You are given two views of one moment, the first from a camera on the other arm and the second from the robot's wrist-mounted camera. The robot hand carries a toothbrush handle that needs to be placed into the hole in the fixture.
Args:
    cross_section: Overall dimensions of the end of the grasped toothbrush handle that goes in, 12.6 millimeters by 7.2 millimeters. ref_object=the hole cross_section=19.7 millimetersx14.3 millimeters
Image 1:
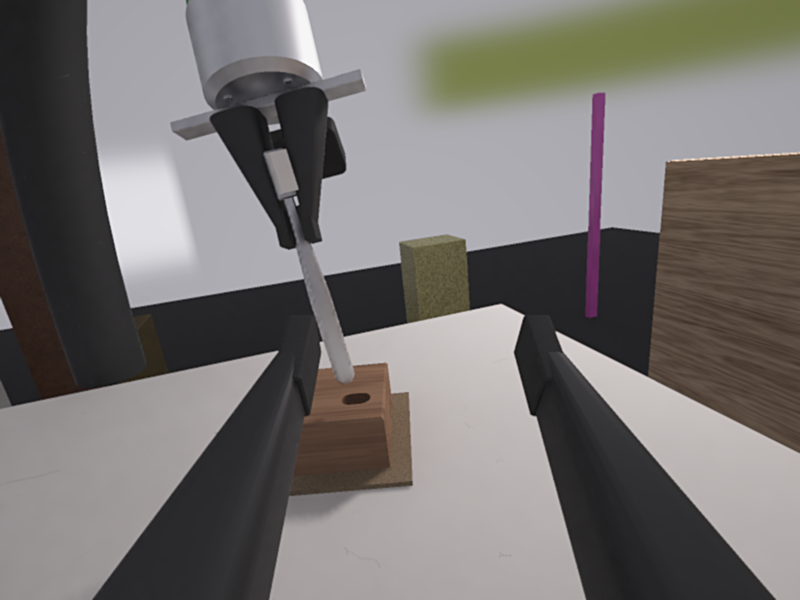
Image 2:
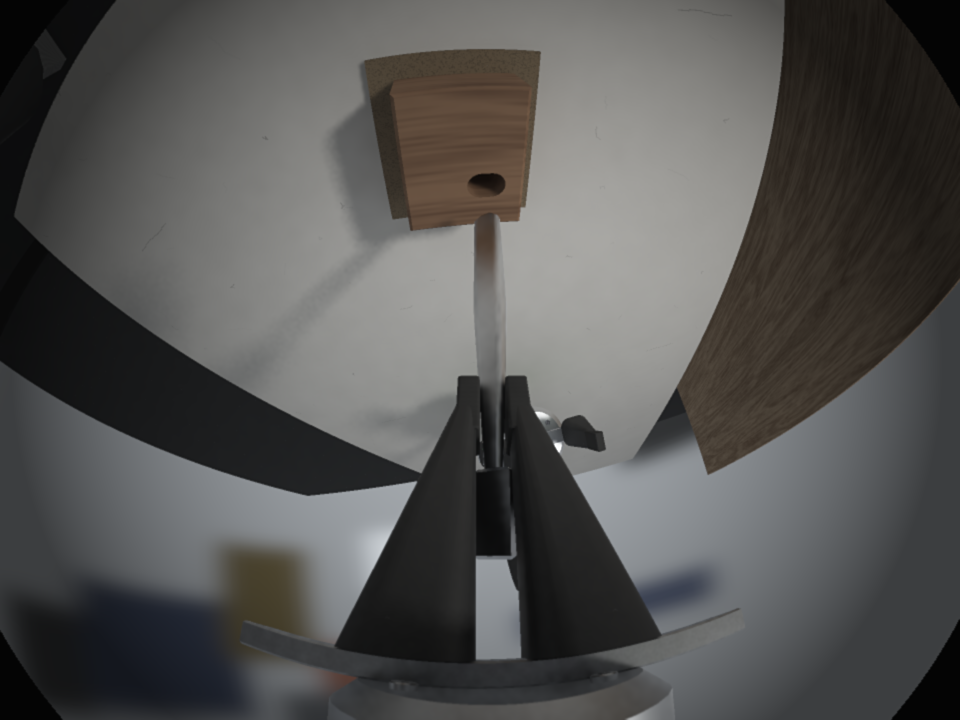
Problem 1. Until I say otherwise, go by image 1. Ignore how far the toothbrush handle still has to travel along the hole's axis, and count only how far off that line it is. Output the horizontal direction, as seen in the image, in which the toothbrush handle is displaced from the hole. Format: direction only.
left
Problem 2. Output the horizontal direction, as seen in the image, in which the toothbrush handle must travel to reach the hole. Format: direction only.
right
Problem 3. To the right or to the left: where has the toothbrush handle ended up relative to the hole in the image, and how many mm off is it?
To the left, 4 mm
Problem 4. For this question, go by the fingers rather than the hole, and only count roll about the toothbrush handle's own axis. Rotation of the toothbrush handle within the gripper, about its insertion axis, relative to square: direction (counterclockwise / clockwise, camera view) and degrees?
counterclockwise, 26.2°
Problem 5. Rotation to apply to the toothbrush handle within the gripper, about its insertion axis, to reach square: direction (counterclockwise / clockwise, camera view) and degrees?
clockwise, 26.2°
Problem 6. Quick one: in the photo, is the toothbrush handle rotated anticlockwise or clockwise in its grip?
It's rotated anticlockwise in its grip.
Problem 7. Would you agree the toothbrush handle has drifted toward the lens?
Yes
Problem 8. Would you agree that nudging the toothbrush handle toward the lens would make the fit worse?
Yes
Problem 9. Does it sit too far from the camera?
No.
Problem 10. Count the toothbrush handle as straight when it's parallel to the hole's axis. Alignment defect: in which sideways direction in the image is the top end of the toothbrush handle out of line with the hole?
Left
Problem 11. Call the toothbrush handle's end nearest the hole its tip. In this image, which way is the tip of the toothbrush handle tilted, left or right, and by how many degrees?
Right, 8.0 degrees
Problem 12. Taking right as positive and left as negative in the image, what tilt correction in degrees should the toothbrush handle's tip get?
-8.0°
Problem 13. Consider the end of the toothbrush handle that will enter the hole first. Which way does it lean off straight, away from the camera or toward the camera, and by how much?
Toward the camera, 1.6°
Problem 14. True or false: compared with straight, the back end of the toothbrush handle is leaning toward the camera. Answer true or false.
false
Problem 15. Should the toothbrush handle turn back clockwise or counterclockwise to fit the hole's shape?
clockwise
